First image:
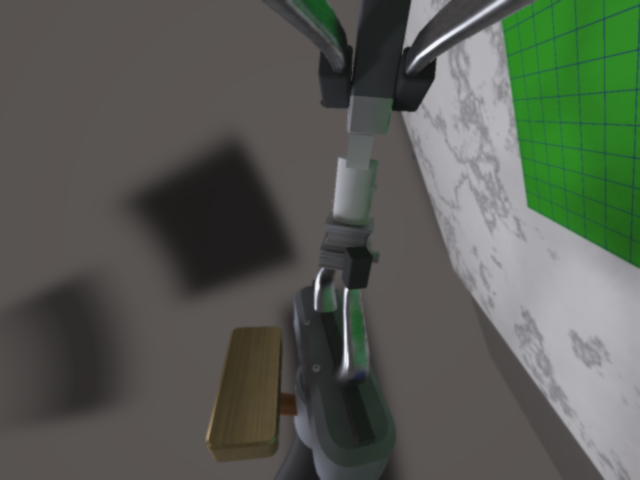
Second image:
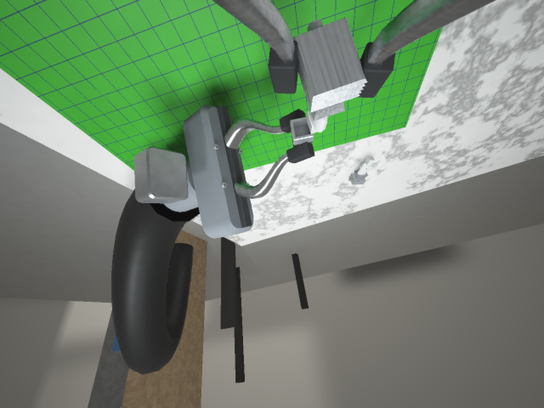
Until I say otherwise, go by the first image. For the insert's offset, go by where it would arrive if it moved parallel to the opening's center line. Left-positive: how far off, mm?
1.4 mm
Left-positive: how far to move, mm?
-1.4 mm
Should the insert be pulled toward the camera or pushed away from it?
pulled
